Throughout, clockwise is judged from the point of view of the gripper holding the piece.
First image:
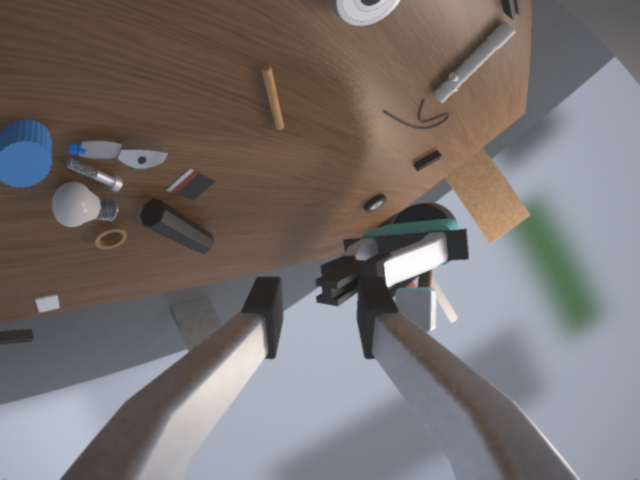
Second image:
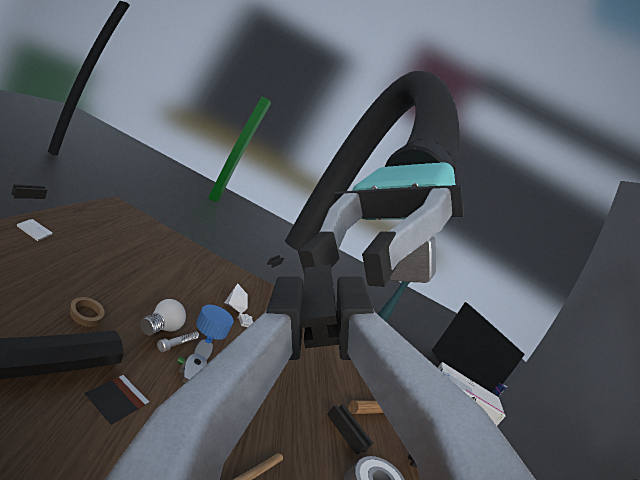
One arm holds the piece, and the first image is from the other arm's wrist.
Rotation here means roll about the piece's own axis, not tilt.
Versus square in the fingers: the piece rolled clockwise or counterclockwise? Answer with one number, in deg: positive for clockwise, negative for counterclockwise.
-8

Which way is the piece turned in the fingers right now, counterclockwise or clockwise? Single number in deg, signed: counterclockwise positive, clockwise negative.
8
